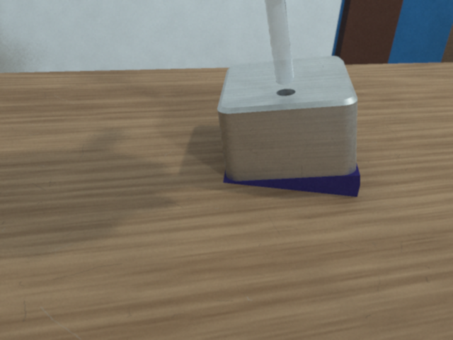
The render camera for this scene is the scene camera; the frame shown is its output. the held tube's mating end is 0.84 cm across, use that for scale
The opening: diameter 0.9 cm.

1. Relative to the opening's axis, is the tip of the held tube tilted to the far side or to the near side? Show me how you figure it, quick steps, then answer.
If it were straight, the held tube would be seen about 70° from end-on
It's seen about 62° from end-on
Its back end leans 70 - 62 = 8° to the near side, so its tip points to the far side
Answer: Far side
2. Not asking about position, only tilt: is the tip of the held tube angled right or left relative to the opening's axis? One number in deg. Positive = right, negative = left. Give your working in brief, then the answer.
Tip at [284, 80]
30 mm back along its center line: [277, 17]
If it were straight, that would be at [281, 13]
The difference has a component of 4.1 px left
At about 2.38 px/mm, that's 4.1 / 2.38 = 1.7 mm
Its back end leans asin(1.7 / 30) = 3° that way, so its tip points right
Answer: 3
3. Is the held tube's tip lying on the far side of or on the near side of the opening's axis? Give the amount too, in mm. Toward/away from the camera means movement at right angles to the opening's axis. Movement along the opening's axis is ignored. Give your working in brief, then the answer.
Tip at [284, 80], opening at [285, 92]
Gap along the axis ≈ 5.9 mm
Pushed straight in, it lands at [285, 92]
Its miss has a component of 0.5 px to the near side
Scale that way ≈ 0.79 px/mm
Offset = 0.5 / 0.79 = 0.6 mm
Answer: Near side, 0.6 mm
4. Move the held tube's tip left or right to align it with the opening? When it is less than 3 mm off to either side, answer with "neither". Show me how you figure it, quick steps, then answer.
Tip at [284, 80], opening at [285, 92]
Gap along the axis ≈ 5.9 mm
Pushed straight in, it lands at [285, 92]
Its miss has a component of 0.3 px left
Scale that way ≈ 2.17 px/mm
Offset = 0.3 / 2.17 = 0.1 mm
Answer: neither
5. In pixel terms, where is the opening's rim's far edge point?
[285, 88]
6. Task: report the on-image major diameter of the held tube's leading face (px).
17 px
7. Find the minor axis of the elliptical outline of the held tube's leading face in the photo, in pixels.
8 px
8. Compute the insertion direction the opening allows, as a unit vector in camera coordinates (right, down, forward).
[0.11, 0.86, 0.49]
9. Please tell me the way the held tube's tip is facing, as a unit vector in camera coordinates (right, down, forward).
[0.18, 0.77, 0.61]
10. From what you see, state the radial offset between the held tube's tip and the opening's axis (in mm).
0.7 mm
